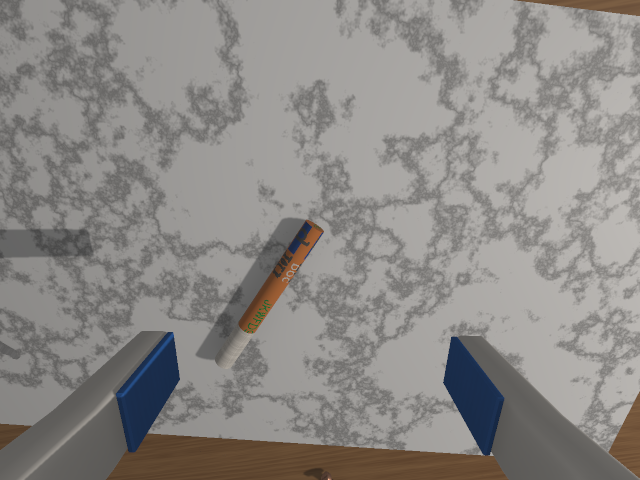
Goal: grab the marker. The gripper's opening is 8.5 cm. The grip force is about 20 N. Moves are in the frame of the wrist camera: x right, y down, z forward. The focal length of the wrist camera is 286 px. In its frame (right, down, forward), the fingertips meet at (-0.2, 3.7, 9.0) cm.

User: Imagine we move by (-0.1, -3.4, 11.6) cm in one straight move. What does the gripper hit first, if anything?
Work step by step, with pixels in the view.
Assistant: Path of the gripper's tip: (313, 357) to (315, 243)
Height above the table: 13.5 cm to 1.4 cm
Nothing is in the way.
Answer: Nothing
